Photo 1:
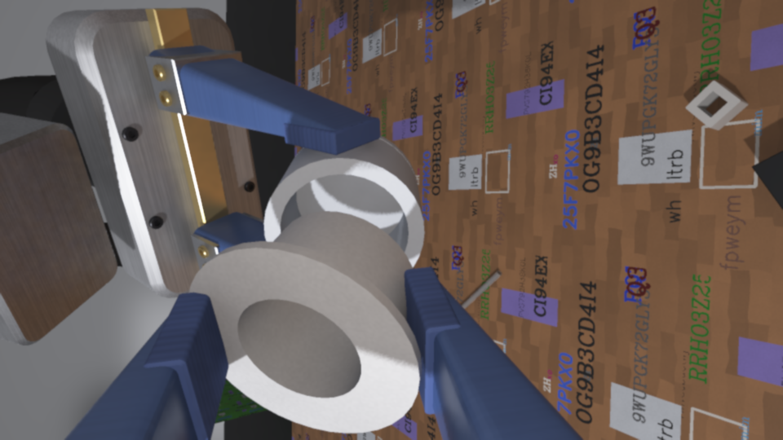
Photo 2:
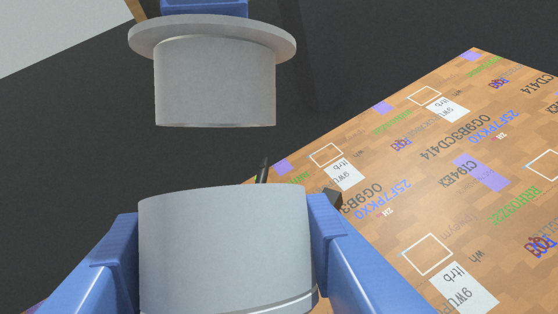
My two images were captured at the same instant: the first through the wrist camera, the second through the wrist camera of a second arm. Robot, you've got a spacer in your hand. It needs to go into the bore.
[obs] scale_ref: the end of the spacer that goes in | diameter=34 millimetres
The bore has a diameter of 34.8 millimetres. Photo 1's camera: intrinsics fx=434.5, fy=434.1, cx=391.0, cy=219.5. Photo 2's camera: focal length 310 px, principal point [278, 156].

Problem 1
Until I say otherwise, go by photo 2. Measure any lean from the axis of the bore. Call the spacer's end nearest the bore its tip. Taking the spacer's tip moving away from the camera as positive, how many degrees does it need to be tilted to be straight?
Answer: -17°
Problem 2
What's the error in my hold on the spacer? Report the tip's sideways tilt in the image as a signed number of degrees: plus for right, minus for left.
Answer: -3°
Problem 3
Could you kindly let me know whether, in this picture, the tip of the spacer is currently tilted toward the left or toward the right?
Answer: The tip is tilted toward the left.
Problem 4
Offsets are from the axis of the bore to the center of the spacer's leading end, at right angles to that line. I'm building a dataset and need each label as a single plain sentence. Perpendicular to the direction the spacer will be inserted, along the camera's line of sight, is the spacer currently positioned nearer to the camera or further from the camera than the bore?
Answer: It is positioned further from the camera.
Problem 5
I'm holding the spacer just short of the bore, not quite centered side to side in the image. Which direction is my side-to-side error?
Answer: Leftward.
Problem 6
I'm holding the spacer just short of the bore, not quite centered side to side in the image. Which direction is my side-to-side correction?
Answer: Rightward.
